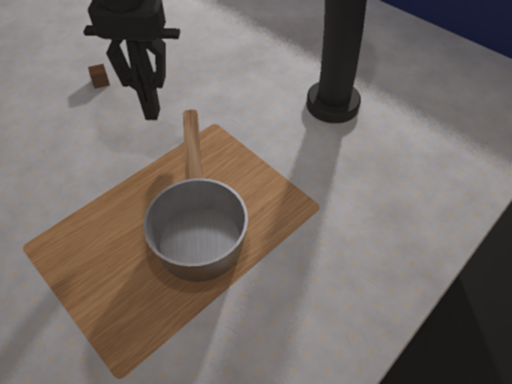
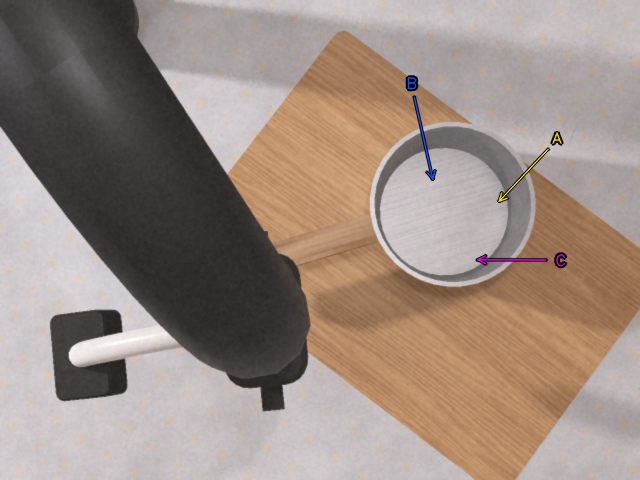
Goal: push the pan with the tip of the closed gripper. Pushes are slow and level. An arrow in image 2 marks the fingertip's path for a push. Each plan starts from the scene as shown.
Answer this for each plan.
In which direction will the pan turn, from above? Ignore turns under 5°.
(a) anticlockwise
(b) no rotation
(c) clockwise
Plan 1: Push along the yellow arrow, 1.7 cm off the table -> c
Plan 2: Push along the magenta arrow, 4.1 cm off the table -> c
